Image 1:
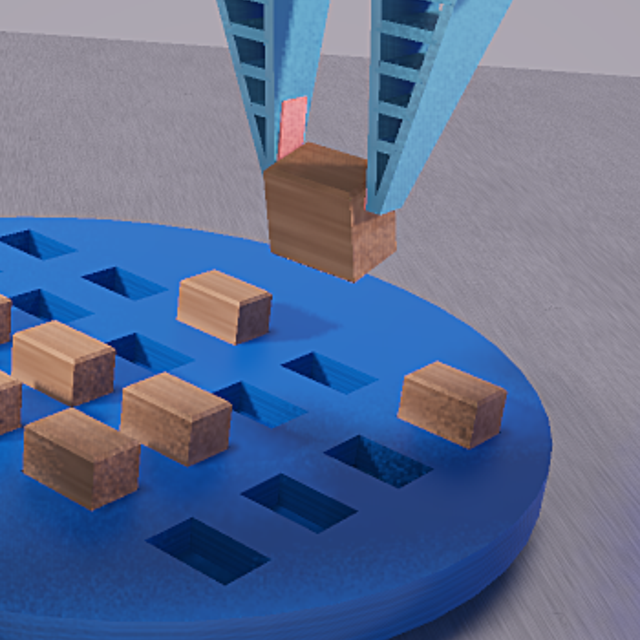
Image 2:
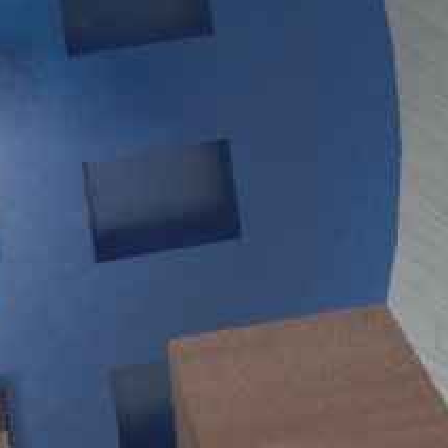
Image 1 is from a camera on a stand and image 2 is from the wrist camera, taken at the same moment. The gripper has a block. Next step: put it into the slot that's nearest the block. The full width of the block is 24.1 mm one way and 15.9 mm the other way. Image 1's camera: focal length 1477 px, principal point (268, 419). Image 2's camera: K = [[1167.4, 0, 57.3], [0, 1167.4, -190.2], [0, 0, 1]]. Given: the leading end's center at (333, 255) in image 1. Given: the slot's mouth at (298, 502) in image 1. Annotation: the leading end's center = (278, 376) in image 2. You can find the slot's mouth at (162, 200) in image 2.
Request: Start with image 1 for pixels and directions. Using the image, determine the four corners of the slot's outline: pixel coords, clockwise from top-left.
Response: (239, 493), (281, 473), (358, 511), (317, 534)

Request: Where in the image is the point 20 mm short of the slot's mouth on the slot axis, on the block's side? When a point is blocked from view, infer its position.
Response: (308, 431)

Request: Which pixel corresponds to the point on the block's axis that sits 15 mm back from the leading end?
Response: (329, 197)

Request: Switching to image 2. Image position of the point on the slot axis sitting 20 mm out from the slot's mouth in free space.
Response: (188, 240)

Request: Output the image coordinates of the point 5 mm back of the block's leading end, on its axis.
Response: (292, 410)

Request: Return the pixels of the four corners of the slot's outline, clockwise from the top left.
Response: (81, 162), (228, 137), (242, 237), (95, 263)

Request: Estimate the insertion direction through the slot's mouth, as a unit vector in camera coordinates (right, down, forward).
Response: [-0.11, 0.03, 0.99]

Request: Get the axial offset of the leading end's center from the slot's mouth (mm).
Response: 65.4

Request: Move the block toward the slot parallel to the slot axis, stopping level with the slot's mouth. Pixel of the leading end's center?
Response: (162, 200)

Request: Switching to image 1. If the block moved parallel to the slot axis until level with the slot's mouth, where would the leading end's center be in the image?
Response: (298, 502)

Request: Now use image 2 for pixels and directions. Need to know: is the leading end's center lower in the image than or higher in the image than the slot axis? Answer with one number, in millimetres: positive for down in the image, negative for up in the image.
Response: 0.0

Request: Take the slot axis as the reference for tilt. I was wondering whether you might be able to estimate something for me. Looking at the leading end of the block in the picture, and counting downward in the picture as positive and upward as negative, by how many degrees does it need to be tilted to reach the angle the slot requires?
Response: +16°

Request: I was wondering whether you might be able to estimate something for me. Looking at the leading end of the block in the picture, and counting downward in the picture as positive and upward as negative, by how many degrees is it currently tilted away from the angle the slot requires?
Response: -16°

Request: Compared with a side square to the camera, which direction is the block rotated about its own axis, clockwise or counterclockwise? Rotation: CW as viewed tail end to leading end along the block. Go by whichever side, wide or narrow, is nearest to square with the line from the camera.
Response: clockwise

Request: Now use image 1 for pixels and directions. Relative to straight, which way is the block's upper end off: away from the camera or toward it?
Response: Its upper end is off toward the camera.

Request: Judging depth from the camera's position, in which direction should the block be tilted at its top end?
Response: Away from the camera's position
